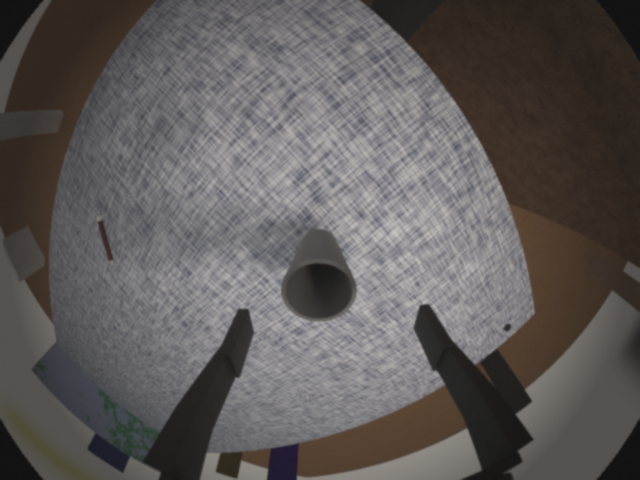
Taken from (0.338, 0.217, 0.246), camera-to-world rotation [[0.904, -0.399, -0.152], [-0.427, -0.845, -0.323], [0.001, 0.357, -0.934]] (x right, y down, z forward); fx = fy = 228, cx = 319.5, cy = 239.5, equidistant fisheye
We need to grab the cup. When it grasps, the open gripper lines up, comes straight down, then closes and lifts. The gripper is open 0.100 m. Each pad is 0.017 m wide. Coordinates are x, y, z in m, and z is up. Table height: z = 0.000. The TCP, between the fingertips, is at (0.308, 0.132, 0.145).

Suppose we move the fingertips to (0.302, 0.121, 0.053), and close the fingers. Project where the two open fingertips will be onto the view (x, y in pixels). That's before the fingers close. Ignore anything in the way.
(277, 268) and (379, 266)

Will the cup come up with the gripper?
Yes.
